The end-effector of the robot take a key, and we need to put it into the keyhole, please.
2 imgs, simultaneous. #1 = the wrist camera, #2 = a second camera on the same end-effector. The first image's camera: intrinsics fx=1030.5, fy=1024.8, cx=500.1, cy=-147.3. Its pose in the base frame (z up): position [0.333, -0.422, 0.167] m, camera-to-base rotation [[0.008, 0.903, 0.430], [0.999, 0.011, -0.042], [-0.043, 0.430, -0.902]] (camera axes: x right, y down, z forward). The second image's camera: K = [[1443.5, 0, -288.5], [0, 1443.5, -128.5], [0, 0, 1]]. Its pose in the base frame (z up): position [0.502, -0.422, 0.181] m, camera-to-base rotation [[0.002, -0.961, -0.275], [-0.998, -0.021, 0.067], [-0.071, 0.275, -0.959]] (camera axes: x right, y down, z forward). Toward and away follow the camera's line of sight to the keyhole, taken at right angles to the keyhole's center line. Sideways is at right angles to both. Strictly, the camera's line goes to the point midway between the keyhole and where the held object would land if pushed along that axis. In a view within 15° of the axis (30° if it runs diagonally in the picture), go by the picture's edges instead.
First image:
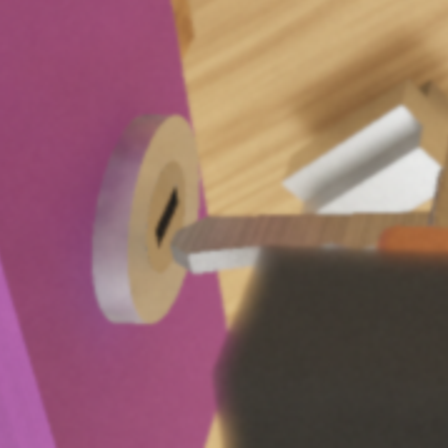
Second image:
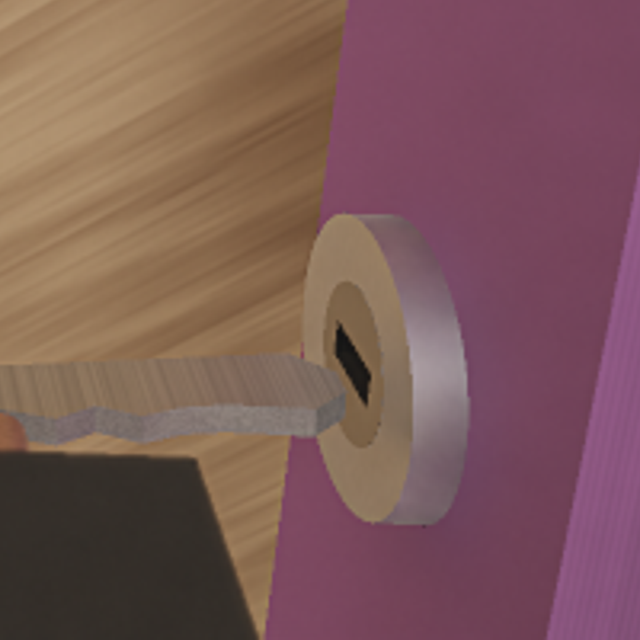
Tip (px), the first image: [175, 246]
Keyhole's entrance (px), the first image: [166, 216]
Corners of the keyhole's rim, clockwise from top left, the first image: [175, 183], [178, 202], [158, 249], [154, 230]
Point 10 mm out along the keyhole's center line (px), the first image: [246, 218]
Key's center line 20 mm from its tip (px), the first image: [337, 242]
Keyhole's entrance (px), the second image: [352, 363]
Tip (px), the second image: [340, 395]
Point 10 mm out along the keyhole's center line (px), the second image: [230, 357]
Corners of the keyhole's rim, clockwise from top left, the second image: [338, 319], [372, 374], [367, 409], [334, 352]
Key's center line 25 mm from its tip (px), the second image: [27, 408]
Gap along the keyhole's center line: 2.6 mm
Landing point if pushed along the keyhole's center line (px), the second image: [373, 396]
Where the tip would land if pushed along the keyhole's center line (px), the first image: [153, 245]
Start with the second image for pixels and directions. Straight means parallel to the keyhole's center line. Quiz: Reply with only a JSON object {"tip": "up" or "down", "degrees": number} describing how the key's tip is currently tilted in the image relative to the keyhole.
{"tip": "up", "degrees": 5}
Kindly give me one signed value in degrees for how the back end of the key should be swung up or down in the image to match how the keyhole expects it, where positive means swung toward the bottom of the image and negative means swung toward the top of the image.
-5°
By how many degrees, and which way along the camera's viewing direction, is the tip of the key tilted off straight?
2° toward the camera
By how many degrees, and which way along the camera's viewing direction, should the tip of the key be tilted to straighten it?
2° away from the camera
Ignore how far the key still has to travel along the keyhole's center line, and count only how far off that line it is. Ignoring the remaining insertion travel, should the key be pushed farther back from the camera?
Yes.
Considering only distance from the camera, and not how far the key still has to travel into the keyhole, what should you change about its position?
Move it farther from the camera
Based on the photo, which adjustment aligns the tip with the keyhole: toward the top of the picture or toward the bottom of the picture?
Up
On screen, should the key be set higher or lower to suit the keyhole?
higher
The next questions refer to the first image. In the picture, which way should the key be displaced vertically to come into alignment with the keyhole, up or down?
Up
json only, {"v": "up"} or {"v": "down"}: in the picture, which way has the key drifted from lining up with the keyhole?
{"v": "down"}
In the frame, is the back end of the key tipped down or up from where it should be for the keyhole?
up
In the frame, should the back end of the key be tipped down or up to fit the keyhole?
down
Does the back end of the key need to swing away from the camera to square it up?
Yes
